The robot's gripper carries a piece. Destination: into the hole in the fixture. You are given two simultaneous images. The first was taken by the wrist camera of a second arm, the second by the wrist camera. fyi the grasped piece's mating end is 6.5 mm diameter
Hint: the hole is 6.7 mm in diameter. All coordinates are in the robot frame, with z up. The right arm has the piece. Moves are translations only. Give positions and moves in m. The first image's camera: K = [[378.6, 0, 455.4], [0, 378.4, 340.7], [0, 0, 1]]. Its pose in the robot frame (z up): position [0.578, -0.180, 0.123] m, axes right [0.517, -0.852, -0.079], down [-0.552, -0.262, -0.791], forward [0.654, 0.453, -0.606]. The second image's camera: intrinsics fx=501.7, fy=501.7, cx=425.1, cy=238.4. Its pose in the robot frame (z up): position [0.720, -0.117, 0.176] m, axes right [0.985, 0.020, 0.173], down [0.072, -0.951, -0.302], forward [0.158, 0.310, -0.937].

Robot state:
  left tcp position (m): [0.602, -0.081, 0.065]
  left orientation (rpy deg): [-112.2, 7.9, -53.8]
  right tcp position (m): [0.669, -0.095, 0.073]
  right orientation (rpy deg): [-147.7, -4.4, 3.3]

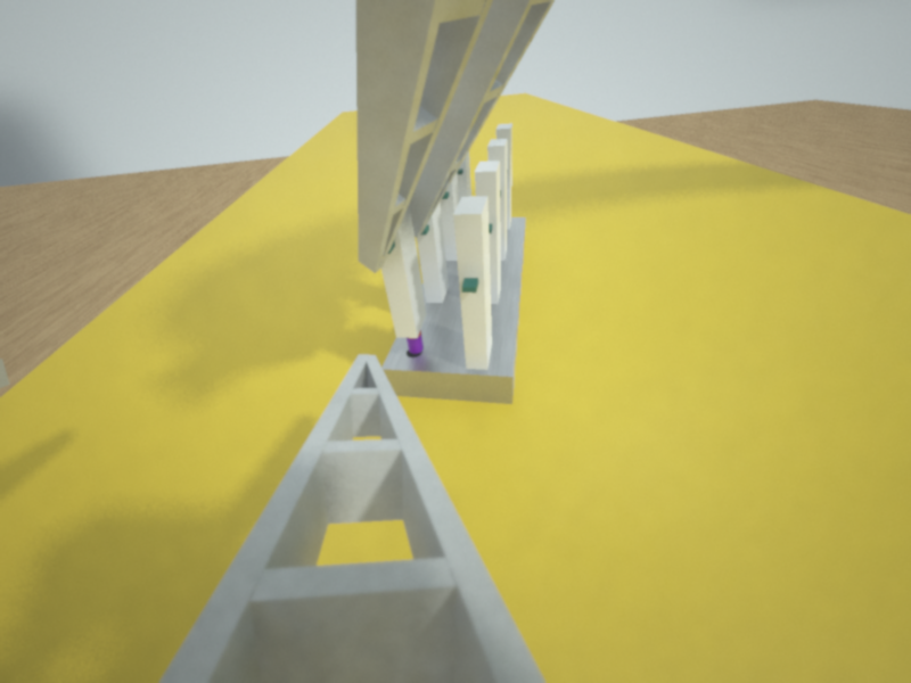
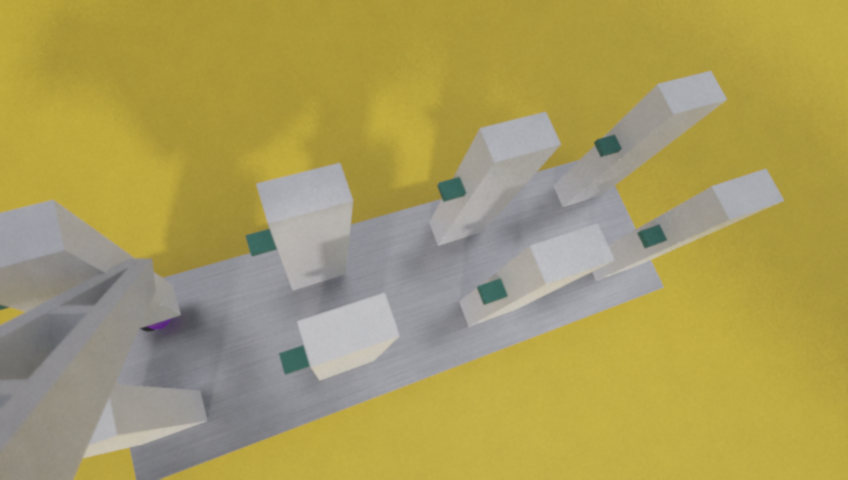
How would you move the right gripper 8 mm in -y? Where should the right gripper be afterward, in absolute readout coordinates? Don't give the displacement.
[0.669, -0.103, 0.073]
